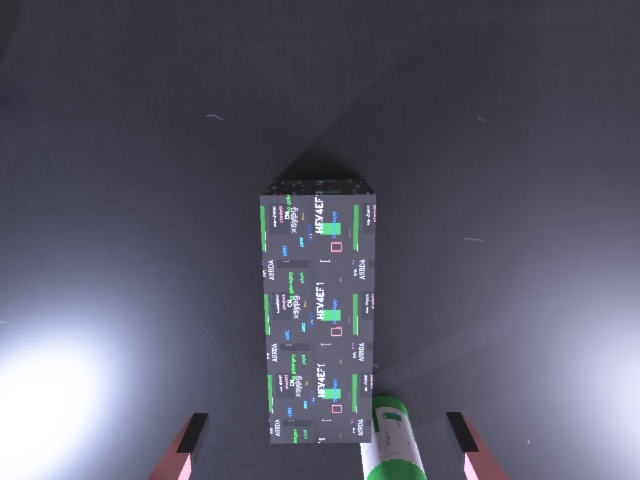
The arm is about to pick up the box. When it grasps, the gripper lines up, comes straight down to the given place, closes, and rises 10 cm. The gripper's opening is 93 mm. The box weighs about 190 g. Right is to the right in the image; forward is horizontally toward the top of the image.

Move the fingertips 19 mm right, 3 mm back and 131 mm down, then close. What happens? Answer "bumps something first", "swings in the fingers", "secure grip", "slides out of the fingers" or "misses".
bumps something first

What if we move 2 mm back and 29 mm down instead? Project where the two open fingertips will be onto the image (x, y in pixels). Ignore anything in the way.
[225, 384] and [428, 383]

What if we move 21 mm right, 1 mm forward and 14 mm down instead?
[267, 396] and [486, 395]

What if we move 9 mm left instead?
[186, 419] and [421, 419]

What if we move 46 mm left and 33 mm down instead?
[128, 374] and [326, 373]
